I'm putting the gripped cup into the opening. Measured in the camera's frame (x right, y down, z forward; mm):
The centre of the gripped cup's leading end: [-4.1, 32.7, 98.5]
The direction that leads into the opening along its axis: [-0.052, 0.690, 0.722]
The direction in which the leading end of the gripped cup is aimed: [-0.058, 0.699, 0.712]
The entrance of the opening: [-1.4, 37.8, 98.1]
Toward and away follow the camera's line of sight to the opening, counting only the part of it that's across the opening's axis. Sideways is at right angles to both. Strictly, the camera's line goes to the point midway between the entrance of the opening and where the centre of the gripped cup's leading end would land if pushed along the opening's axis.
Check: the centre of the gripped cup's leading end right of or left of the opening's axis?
Left
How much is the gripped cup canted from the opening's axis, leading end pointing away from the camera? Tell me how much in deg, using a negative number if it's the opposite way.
-1
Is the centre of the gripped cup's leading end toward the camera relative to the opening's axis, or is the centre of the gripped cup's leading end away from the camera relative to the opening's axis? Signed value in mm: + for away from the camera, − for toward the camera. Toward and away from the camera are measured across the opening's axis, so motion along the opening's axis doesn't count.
4
